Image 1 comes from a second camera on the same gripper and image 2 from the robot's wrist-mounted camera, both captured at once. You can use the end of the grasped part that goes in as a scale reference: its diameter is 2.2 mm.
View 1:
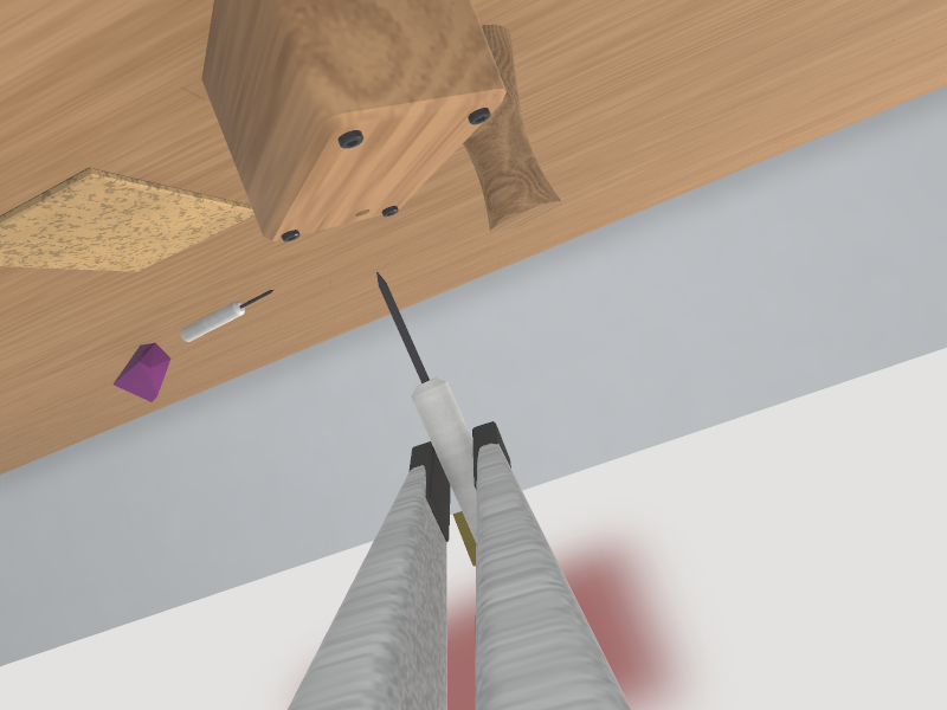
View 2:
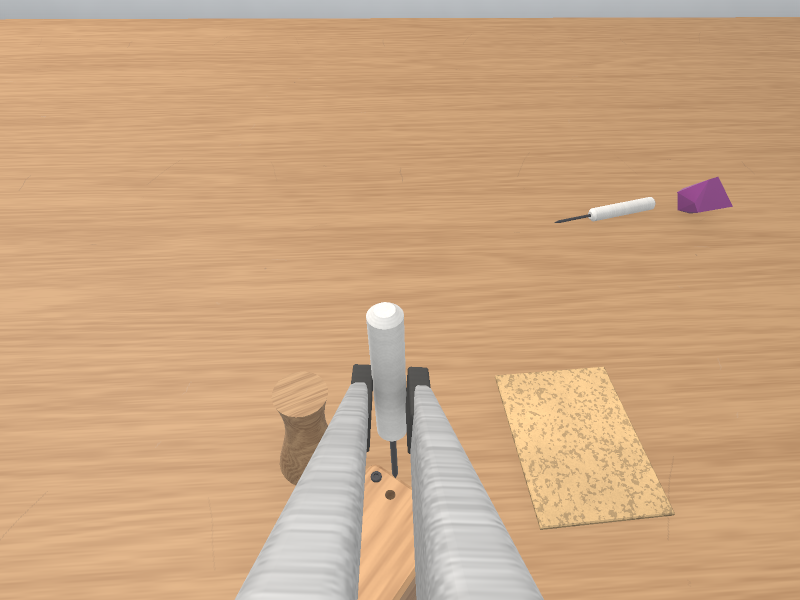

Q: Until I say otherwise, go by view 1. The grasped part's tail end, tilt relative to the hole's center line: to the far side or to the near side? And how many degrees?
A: 0 deg
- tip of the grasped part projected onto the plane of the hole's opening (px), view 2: x=394, y=497
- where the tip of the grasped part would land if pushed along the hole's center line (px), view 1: x=354, y=214
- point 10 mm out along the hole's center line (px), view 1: x=377, y=250
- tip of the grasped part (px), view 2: x=395, y=477
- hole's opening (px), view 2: x=390, y=494
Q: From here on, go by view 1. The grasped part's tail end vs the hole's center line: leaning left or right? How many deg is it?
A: right, 3 deg
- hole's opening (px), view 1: x=362, y=212
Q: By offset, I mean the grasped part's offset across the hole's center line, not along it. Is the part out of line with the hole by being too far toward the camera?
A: Yes
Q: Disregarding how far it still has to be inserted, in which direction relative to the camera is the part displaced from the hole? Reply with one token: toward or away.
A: toward
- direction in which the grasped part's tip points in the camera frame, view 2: [0.03, 0.72, 0.69]
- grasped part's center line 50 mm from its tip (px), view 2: x=389, y=392
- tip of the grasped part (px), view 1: x=377, y=272
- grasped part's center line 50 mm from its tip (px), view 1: x=459, y=458
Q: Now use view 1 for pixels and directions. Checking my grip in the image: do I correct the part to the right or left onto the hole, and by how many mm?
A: Right, 2 mm
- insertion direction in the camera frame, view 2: [-0.02, 0.72, 0.70]
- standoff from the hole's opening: 15 mm
